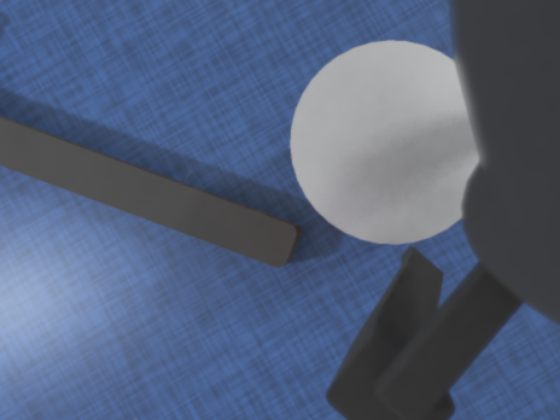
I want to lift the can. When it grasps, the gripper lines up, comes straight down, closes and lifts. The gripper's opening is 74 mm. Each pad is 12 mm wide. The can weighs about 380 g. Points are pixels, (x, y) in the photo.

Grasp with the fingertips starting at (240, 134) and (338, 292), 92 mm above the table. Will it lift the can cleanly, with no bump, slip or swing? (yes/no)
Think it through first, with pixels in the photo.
Way in: clear.
Between the pads: nothing. They close 5 mm to the side of it.
Answer: no
